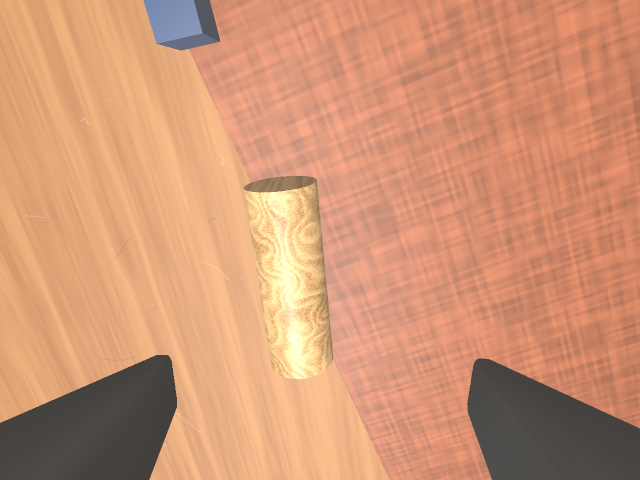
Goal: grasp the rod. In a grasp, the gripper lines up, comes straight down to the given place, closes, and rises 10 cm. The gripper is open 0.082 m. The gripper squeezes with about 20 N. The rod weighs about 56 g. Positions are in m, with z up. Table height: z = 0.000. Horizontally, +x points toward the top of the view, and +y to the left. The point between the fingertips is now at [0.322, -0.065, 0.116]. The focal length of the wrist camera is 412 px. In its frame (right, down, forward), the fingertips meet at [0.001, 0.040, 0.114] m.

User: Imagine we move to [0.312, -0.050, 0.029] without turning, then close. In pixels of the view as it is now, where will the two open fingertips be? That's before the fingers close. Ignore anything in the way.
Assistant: [207, 278] and [376, 280]

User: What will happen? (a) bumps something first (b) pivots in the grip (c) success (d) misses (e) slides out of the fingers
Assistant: e

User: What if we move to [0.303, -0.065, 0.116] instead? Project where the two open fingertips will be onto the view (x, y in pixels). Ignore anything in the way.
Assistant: [182, 433] and [462, 437]

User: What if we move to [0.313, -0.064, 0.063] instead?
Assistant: [219, 312] and [421, 314]
